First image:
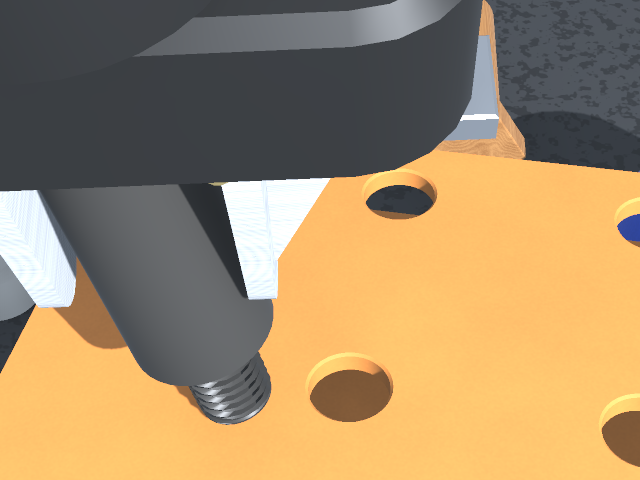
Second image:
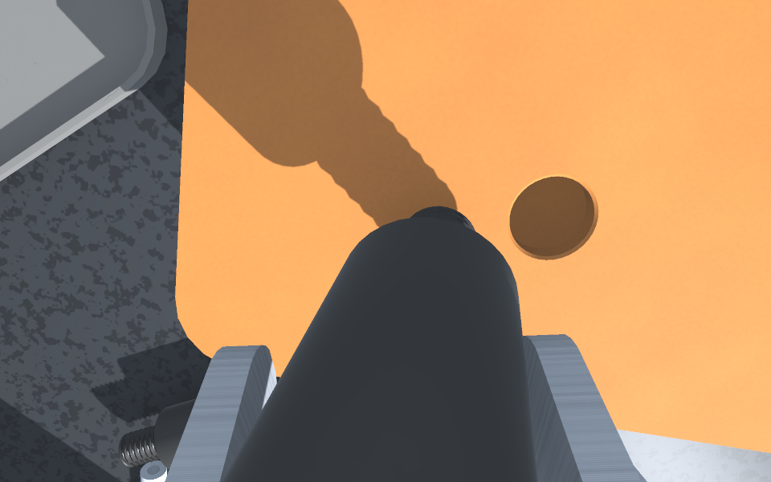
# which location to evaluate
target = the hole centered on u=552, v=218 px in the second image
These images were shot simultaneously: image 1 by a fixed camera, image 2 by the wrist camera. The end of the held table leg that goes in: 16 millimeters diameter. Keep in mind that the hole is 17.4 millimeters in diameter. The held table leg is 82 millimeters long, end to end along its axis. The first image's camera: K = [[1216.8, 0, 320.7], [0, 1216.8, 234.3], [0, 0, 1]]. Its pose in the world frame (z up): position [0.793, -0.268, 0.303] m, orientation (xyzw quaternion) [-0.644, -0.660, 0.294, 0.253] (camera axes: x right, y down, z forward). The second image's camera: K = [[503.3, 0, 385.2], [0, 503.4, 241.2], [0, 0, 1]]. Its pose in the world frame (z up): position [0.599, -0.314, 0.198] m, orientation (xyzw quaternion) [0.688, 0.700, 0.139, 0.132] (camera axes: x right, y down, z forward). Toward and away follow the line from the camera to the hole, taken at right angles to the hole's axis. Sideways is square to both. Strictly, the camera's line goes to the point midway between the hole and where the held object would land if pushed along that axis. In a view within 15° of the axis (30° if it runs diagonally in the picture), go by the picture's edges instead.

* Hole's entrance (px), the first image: [349, 386]
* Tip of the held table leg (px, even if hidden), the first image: [236, 394]
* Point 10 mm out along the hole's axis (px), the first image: [347, 355]
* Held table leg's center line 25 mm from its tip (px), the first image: [199, 320]
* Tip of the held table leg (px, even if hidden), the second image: [438, 241]
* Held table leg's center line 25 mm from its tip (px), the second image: [425, 305]
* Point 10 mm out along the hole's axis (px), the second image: [569, 236]
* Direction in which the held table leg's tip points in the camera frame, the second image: [0.18, -0.41, 0.89]
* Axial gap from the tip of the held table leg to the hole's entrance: 2.4 mm
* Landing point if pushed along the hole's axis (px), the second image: [437, 236]
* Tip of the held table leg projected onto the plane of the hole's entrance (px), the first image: [237, 402]
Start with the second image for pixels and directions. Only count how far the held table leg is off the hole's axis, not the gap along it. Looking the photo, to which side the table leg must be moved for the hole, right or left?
Right
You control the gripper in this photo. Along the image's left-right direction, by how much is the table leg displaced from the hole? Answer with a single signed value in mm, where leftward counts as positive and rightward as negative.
+21.8 mm
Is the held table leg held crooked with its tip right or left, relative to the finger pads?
Right
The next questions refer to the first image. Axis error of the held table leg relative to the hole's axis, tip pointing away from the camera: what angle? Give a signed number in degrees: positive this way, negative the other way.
+1
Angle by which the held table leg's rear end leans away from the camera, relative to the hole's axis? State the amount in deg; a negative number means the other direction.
-1
